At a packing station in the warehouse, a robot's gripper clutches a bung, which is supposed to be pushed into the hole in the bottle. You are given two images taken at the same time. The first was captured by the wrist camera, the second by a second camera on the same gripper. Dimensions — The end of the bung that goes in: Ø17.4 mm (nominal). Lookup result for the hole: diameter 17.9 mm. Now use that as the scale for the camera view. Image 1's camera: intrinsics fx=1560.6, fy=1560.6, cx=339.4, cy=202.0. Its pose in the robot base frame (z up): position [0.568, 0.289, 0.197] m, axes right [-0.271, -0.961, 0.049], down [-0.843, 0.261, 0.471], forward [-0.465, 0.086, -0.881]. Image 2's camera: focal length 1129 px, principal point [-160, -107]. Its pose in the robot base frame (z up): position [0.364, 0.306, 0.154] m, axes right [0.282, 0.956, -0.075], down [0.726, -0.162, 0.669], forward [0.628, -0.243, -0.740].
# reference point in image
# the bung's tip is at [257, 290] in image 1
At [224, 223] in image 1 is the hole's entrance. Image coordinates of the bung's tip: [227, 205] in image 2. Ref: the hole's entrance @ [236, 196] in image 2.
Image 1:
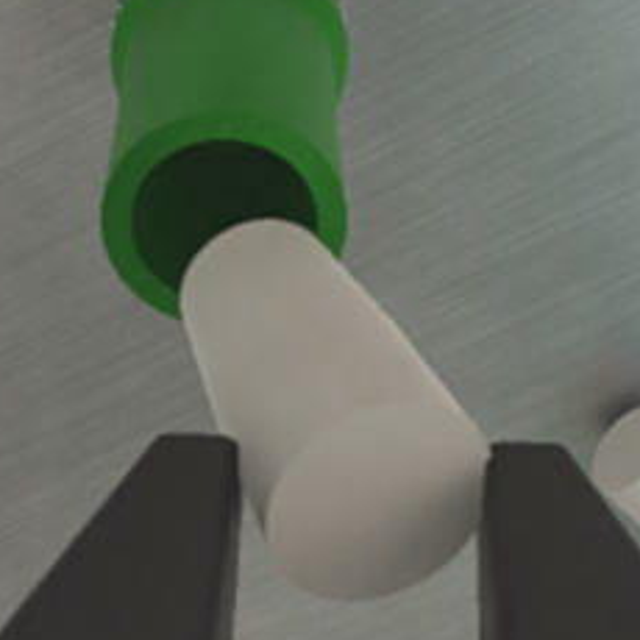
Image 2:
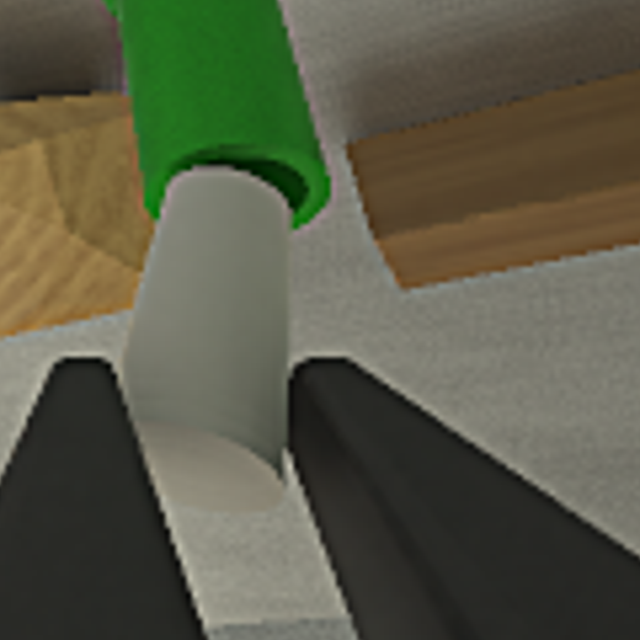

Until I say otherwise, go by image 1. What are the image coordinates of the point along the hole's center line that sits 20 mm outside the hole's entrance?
[220, 338]
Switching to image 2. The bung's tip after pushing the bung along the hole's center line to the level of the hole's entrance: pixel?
[220, 174]
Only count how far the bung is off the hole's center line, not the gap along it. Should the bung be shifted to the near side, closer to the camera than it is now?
No
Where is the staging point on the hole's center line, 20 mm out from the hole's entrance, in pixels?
[267, 343]
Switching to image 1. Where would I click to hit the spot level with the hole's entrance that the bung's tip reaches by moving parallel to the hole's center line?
[257, 266]
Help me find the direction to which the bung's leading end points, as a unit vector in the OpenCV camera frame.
[-0.33, -0.44, 0.84]
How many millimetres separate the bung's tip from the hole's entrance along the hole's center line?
4.6 mm
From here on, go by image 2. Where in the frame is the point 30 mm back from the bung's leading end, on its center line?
[194, 435]
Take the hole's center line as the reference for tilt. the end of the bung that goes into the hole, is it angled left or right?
right
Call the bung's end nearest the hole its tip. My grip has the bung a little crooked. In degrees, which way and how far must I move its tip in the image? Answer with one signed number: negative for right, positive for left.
15.6°
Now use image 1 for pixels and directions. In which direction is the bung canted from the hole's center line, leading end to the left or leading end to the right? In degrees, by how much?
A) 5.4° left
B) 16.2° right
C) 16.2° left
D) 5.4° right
C
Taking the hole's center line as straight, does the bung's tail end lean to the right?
Yes
